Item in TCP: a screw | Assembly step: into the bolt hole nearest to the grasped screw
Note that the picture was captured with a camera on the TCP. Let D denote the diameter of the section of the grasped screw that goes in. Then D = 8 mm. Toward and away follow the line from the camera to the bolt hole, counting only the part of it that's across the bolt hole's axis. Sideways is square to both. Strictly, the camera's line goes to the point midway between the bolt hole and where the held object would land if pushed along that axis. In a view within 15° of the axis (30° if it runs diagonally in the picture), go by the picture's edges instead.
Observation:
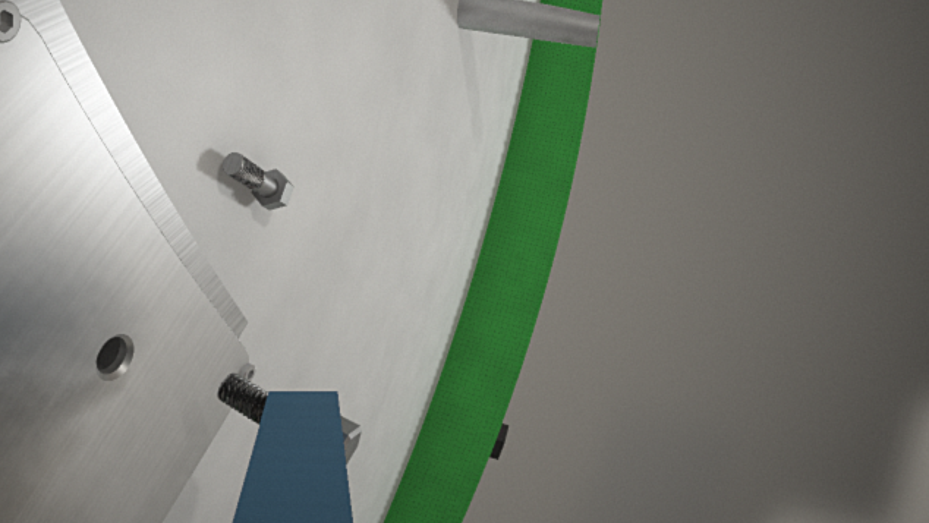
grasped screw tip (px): [227, 386]
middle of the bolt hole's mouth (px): [115, 357]
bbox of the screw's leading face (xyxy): [216, 372, 237, 399]
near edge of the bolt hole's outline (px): [103, 351]
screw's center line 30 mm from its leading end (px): [335, 449]
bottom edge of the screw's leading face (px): [218, 399]
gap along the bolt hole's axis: 18.5 mm
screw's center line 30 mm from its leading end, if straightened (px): [340, 438]
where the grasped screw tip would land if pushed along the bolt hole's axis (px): [169, 355]
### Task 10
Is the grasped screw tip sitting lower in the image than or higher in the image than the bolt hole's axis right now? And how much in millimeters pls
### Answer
higher, 7.0 mm
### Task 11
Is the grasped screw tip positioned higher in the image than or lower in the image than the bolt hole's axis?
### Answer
higher
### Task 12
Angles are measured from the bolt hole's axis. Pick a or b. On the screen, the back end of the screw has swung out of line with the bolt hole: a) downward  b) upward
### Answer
a
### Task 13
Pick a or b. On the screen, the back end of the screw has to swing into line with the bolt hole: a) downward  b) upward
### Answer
b
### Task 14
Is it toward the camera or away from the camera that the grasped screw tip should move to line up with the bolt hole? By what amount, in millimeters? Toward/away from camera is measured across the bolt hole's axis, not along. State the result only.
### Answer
toward, 18.4 mm
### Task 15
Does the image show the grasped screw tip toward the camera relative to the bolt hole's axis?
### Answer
no
